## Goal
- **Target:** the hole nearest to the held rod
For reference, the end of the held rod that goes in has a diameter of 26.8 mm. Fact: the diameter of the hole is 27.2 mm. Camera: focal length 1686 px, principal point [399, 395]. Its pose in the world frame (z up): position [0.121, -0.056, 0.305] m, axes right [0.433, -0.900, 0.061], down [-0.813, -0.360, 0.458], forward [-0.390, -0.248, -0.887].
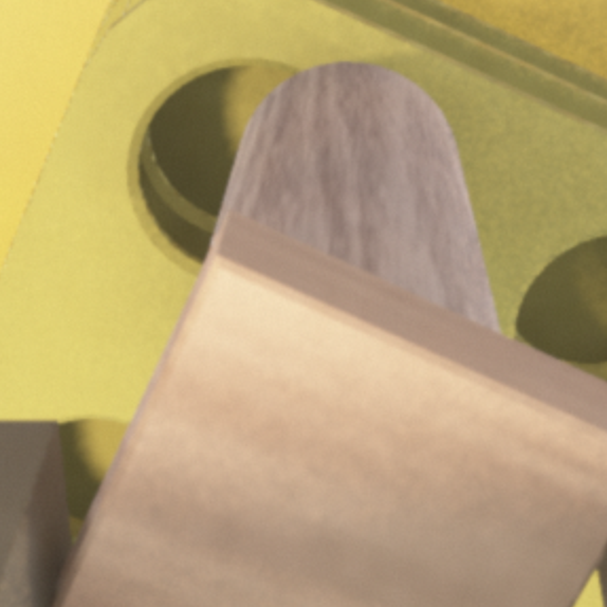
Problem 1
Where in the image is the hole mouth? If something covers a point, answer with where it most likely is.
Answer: [249, 177]
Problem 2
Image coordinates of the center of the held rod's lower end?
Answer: [348, 172]
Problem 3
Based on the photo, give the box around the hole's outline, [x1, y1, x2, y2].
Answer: [137, 68, 360, 279]
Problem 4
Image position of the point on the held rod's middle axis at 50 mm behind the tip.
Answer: [345, 302]
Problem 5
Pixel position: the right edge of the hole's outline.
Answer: [361, 175]
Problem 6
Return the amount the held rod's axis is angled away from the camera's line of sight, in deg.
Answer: 14 degrees
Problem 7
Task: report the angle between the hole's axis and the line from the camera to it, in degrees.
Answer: 20 degrees
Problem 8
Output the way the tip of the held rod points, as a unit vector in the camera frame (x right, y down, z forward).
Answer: [-0.02, -0.36, 0.93]
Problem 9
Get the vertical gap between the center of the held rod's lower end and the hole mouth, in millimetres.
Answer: 1.6 mm
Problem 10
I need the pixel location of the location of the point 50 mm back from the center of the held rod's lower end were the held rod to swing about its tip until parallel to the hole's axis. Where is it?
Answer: [366, 353]
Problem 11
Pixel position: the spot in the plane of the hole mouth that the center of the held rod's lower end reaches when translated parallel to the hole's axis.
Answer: [348, 168]
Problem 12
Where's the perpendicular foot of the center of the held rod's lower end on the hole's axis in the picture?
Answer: [249, 181]
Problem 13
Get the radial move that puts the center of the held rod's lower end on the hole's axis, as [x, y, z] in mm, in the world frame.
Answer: [-6.0, 10.4, 0.0]
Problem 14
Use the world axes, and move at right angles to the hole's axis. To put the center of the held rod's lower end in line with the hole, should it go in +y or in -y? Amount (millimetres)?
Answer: +y, 10.4 mm
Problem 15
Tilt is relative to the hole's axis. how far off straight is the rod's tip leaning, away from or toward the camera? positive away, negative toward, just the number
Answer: +6°
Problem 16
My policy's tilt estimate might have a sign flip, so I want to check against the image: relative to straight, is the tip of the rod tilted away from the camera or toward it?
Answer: The tip is tilted away from the camera.
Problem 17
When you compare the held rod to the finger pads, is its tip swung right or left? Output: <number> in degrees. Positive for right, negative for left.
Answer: -1
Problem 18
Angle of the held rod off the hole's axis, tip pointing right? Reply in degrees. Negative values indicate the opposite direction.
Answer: 2
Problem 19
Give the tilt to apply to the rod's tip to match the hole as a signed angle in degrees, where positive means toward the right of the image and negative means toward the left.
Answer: -2°
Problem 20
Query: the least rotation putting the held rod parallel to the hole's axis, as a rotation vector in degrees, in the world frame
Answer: [5, -4, 0]
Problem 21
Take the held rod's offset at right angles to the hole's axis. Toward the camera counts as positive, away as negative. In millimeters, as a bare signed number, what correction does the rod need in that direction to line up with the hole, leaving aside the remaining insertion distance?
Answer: -1.0
